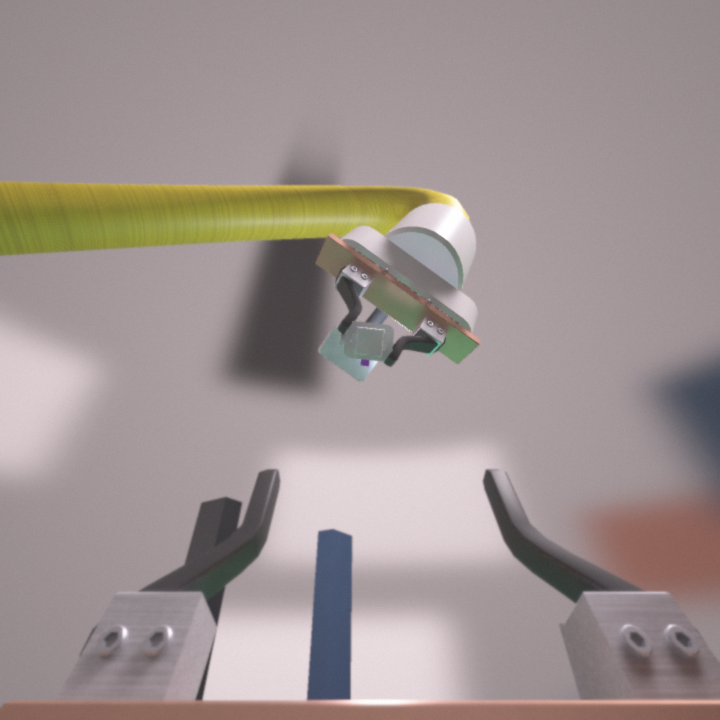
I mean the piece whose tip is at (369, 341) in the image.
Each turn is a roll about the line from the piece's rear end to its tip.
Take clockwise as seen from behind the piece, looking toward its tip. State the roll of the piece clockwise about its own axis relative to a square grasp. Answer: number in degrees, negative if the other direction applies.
29
